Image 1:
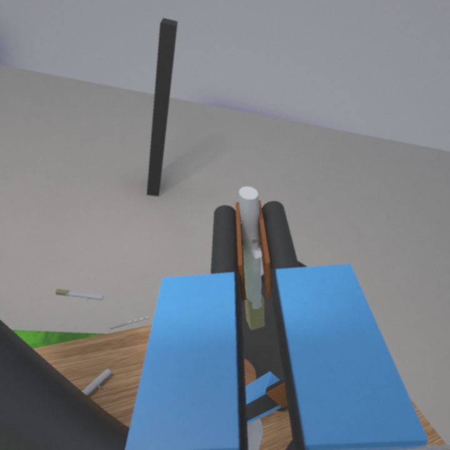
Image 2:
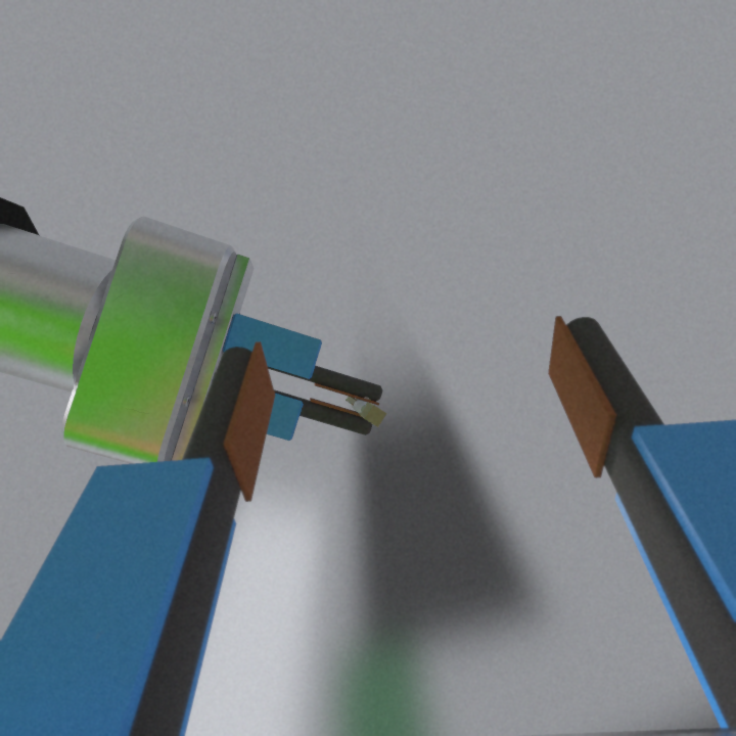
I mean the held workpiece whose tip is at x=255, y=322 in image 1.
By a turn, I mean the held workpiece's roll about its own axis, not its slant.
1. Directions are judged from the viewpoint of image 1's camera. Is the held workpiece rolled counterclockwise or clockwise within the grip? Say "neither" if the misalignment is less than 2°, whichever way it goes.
Counterclockwise
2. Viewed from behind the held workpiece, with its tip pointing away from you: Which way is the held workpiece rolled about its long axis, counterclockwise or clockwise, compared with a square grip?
Counterclockwise
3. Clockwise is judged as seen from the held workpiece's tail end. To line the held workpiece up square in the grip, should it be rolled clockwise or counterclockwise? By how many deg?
Clockwise, 16°
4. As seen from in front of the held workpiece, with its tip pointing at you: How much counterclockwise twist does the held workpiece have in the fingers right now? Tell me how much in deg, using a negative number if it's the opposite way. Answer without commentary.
-16
